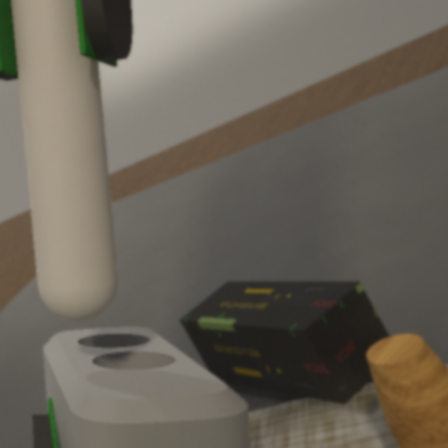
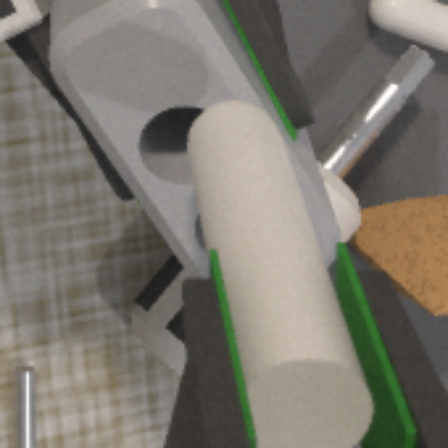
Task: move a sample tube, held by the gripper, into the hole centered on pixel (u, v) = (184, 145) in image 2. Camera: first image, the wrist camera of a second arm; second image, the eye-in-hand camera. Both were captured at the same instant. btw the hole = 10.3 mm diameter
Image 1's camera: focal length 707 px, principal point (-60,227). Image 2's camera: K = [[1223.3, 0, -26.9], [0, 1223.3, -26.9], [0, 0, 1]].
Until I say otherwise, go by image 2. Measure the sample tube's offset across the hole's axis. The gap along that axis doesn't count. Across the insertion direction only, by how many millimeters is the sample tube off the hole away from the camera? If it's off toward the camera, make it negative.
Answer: -5.3 mm
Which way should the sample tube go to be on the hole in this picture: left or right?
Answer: left
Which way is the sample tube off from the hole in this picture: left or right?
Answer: right
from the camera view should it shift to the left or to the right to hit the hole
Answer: to the left
